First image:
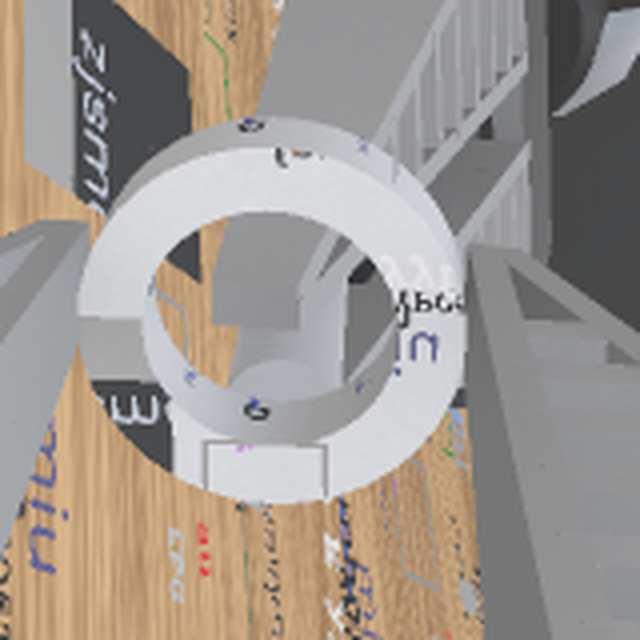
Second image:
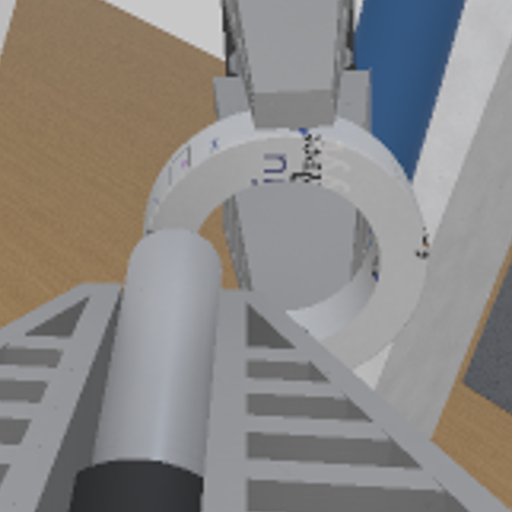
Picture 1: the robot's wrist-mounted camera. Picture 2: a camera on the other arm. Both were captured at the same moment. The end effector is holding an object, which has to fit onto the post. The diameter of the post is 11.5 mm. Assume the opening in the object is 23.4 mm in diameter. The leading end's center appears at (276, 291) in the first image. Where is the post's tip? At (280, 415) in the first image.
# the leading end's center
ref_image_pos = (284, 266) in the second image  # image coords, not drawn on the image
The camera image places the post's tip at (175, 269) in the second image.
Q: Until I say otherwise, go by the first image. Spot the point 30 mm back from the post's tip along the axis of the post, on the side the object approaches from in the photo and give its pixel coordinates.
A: (256, 586)
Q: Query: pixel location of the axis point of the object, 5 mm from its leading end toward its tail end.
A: (272, 314)
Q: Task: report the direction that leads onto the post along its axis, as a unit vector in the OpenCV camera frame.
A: [0.09, -0.21, 0.97]
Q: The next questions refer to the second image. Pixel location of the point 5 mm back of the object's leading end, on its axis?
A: (282, 246)
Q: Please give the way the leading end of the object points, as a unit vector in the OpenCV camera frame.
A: [-0.04, 0.40, -0.92]
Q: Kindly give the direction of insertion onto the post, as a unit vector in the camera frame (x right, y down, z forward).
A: [-0.09, 0.41, -0.91]
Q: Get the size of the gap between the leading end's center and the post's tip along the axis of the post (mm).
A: 1.3
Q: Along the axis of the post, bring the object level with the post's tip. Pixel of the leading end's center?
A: (284, 271)
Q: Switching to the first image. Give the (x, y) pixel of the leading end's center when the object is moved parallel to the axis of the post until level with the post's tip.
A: (277, 285)
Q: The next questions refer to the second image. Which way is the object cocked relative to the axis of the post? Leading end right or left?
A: Right
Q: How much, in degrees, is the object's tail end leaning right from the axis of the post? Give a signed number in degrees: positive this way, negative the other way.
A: -3
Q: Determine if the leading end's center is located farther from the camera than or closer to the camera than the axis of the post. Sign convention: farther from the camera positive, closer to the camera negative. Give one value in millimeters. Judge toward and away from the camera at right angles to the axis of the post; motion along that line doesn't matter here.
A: -0.6
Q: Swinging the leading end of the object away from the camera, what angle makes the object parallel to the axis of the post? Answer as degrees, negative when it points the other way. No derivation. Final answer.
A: +1
